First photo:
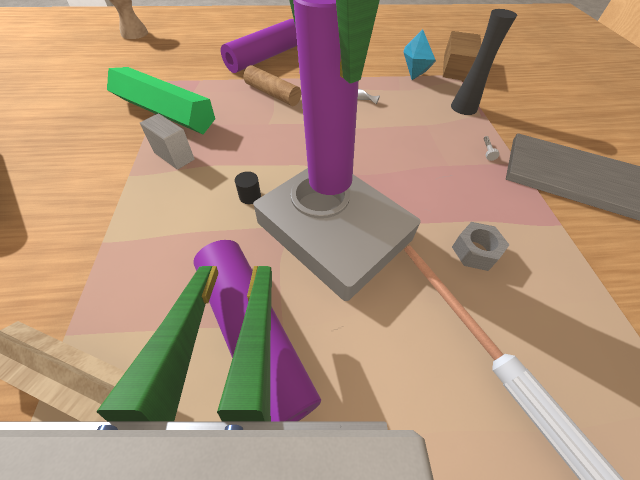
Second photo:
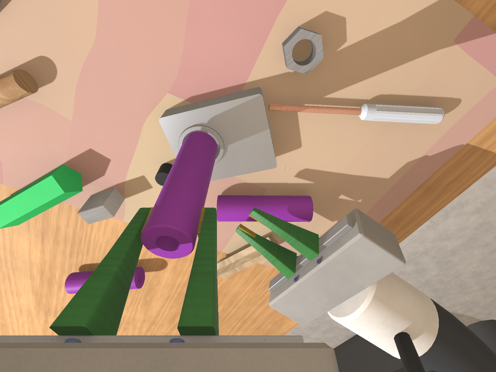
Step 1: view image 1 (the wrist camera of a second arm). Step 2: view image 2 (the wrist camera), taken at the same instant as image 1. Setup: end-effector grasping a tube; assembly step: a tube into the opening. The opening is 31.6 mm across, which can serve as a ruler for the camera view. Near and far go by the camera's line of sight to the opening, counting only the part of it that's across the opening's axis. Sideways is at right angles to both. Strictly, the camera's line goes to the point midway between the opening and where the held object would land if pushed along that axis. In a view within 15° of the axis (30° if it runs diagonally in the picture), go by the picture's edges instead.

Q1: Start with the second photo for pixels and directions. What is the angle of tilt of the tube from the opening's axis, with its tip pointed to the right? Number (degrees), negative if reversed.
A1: 1
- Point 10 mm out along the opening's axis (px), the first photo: [320, 181]
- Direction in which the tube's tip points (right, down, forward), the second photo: [0.03, -0.63, 0.77]

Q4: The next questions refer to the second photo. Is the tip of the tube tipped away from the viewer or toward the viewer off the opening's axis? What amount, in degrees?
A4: Toward, 3°
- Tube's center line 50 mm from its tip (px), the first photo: [329, 103]
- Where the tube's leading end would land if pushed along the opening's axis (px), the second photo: [202, 141]
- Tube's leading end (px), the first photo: [330, 179]
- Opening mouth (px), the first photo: [320, 192]
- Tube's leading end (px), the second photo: [200, 146]
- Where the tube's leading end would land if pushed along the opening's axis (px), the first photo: [329, 191]
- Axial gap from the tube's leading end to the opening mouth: 10.0 mm
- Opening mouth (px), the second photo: [201, 147]
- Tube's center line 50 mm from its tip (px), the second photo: [186, 187]

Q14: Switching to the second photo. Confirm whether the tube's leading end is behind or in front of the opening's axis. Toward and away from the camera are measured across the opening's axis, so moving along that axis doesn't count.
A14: In front

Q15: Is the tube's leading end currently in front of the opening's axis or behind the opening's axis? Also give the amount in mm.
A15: In front, 6.3 mm

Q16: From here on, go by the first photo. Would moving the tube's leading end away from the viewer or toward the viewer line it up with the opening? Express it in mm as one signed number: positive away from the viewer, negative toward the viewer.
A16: -2.0
